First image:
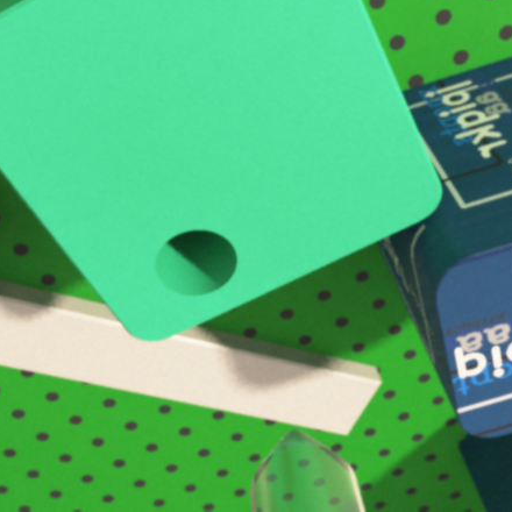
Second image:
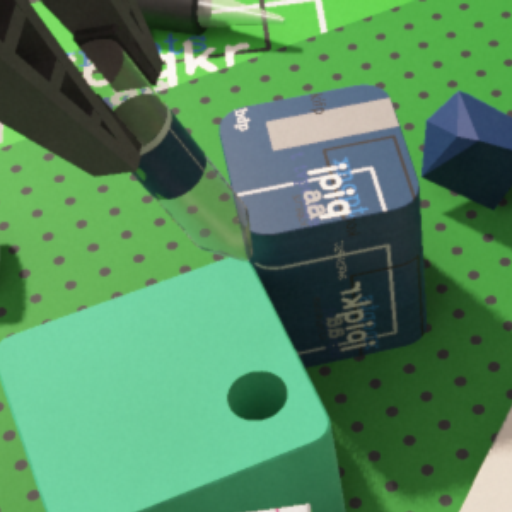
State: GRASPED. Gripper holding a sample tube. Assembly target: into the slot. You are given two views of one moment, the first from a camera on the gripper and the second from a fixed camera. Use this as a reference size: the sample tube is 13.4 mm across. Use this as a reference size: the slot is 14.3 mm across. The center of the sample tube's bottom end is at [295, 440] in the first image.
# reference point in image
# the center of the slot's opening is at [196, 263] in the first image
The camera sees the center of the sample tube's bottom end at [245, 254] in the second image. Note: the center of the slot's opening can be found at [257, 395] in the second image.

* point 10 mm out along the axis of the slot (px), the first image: [202, 300]
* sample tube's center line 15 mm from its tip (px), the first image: [306, 506]
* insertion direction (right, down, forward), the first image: [-0.12, -0.54, 0.83]
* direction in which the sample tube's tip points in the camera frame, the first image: [-0.01, -0.27, 0.96]
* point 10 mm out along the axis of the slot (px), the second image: [251, 371]
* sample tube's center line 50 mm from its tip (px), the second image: [123, 109]
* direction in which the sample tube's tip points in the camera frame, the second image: [0.31, 0.44, 0.84]
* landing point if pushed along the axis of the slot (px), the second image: [269, 361]
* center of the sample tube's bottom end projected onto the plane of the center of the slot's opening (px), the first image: [253, 267]
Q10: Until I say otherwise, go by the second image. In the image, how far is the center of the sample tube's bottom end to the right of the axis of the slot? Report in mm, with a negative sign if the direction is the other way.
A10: +4.6
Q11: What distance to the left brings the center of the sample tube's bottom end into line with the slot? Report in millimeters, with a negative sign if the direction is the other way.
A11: +4.6
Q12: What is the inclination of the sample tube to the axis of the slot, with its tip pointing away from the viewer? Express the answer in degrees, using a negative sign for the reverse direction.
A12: +1
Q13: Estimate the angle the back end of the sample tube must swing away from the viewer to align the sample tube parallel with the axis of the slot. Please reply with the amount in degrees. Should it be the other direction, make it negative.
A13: +1
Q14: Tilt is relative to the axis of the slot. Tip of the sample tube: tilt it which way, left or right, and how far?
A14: 19° to the left
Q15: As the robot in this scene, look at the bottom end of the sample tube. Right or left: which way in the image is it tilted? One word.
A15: right
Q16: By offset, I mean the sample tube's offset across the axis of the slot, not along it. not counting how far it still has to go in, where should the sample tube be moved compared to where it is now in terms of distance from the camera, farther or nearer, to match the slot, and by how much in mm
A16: nearer, 9.1 mm
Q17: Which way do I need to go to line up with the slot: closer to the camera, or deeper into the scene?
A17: Closer to the camera.
